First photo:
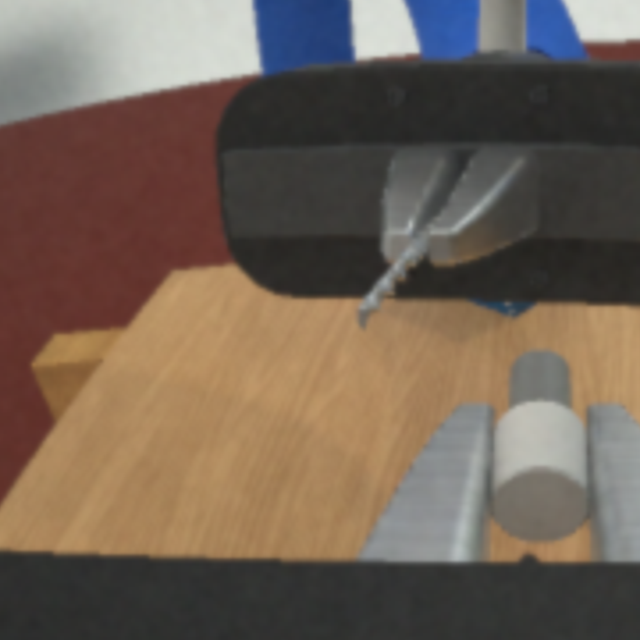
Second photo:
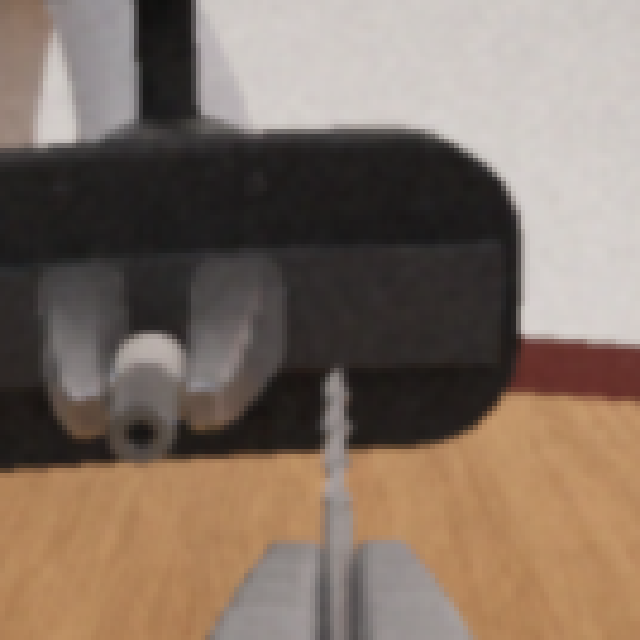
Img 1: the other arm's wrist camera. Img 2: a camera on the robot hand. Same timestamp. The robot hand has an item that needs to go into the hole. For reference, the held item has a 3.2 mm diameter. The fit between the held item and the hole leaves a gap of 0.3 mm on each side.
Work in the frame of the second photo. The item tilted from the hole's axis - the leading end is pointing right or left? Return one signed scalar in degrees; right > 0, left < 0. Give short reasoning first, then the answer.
Leading end at [336, 380]
50 mm back along its center line: [339, 628]
If it were straight, that would be at [388, 556]
The difference has a component of 48.3 px left
At about 11.27 px/mm, that's 48.3 / 11.27 = 4.3 mm
Its tail end leans asin(4.3 / 50) = 5° that way, so its leading end points right
Answer: 5

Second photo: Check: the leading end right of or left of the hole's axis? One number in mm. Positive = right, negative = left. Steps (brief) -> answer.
Leading end at [336, 380], hole at [140, 435]
Gap along the axis ≈ 3.6 mm
Pushed straight in, it lands at [334, 372]
Its miss has a component of 196.5 px right
Scale that way ≈ 7.81 px/mm
Offset = 196.5 / 7.81 = 25.2 mm
Answer: 25.2

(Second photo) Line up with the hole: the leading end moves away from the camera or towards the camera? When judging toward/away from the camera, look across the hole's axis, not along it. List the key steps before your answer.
The second photo: leading end at [336, 380], hole at [140, 435]
The first photo: leading end at [361, 319], hole at [540, 374]
Let g be the gap along the axis, d the offset away from the second photo's camera, and s the offset to the right in the second photo
s ≈ 25.2 mm
In the second photo it looks -10.9 mm out along the axis: 0.35 g + 0.91 d - 0.22 s = -10.9
In the first photo it looks 7.9 mm out along the axis: 0.53 g - 0.85 d - 0.01 s = 7.9
Solving: g = 3.7 mm, d = -7.3 mm
Answer: Away

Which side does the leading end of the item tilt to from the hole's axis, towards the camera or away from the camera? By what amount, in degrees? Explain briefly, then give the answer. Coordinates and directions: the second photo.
Leading end at [336, 380]
50 mm back along its center line: [339, 628]
If it were straight, that would be at [388, 556]
The difference has a component of 73.9 px away from the camera
At about 10.0 px/mm, that's 73.9 / 10.0 = 7.4 mm
Its tail end leans asin(7.4 / 50) = 9° that way, so its leading end points towards the camera
Answer: Towards, 9 deg
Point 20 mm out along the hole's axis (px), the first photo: [540, 308]
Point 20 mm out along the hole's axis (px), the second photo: [130, 496]
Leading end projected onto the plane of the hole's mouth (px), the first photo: [357, 331]
